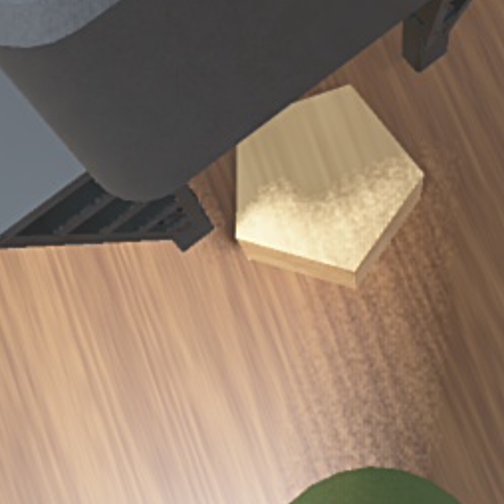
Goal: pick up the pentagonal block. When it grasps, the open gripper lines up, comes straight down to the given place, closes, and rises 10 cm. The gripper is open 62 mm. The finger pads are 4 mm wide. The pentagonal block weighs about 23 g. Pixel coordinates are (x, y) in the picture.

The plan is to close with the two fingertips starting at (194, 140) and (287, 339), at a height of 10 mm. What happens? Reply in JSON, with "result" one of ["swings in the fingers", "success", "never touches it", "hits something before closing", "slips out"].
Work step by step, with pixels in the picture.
Way in: clear.
The fingers overlap it by 12 mm from their tips.
They meet a corner or a slope.
That's too steep for friction to hold.
Answer: {"result": "slips out"}
